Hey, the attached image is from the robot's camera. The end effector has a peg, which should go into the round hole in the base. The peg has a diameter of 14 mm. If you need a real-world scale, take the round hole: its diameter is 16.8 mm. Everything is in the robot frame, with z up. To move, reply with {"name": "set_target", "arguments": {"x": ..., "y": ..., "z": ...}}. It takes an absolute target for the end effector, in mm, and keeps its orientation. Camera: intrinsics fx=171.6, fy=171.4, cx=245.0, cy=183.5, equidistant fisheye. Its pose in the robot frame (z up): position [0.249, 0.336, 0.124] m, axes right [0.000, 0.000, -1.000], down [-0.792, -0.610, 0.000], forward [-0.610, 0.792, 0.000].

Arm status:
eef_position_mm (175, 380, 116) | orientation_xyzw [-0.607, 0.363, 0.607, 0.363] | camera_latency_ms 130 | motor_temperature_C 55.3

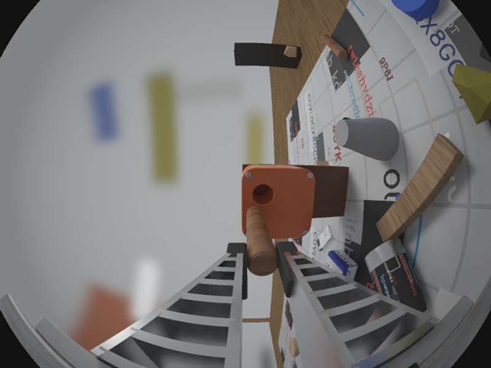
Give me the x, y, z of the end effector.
(175, 380, 116)

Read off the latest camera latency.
130 ms
